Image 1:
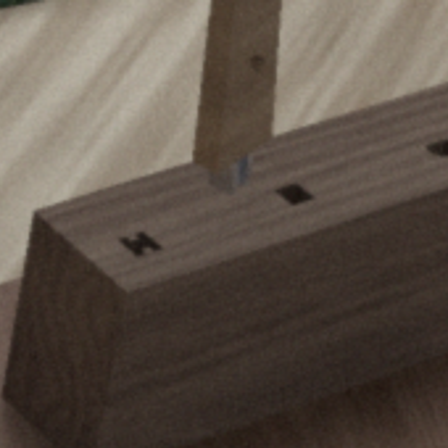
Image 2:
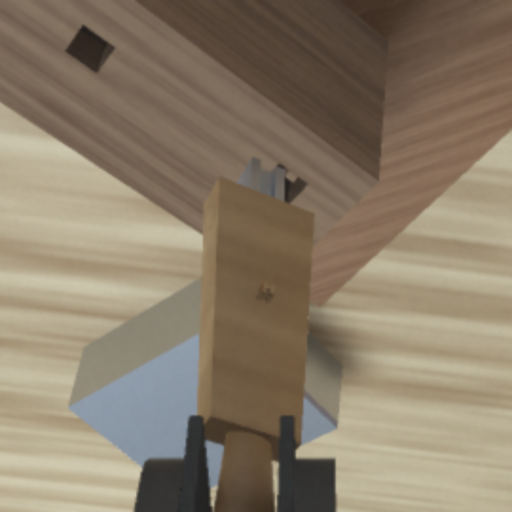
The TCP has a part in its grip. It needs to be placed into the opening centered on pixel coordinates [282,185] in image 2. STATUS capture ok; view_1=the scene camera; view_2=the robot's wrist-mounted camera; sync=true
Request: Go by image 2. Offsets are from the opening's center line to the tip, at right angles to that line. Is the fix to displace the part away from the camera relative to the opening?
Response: Yes

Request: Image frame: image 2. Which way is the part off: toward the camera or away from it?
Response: Toward the camera, 9 mm.

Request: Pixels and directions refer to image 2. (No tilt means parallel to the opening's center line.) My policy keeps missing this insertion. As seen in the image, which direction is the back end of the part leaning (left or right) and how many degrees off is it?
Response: Right, 4 degrees

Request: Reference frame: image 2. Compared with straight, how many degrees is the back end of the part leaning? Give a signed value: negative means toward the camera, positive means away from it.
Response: +5°

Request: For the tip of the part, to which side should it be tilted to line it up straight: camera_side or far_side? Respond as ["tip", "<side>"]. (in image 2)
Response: ["tip", "far_side"]

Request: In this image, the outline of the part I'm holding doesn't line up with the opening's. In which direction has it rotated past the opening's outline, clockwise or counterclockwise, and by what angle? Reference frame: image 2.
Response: Counterclockwise, 11°.

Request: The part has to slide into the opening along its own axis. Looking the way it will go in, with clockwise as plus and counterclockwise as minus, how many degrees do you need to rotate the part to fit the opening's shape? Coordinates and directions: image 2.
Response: +11°

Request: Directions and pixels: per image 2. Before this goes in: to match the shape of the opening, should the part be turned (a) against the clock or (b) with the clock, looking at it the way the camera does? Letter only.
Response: b

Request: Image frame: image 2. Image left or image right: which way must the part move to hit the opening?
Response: Image right
